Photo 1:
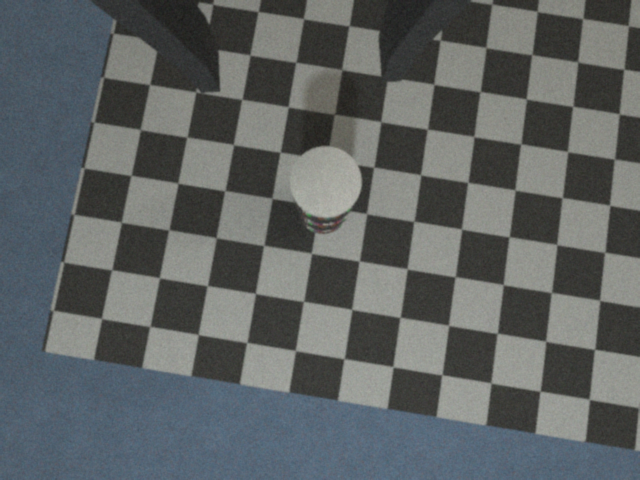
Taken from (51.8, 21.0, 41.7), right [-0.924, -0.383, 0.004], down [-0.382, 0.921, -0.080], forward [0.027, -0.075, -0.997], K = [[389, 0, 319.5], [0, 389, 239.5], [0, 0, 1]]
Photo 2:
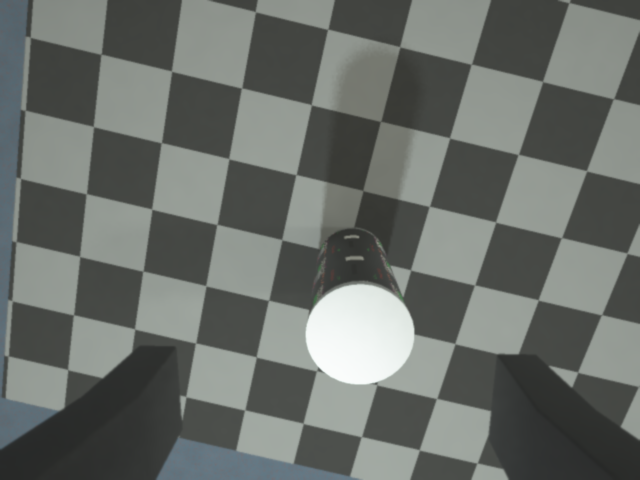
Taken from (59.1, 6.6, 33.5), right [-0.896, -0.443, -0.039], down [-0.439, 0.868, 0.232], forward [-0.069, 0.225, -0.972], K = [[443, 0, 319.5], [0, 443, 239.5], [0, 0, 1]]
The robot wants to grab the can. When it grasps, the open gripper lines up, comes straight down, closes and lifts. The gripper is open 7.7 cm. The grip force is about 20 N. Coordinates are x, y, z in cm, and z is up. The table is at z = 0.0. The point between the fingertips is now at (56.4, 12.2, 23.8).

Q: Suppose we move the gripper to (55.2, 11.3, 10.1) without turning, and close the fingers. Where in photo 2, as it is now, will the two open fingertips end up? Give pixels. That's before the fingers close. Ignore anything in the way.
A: (292, 246) and (434, 248)

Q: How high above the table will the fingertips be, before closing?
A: 10.1 cm

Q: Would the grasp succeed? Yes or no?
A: No
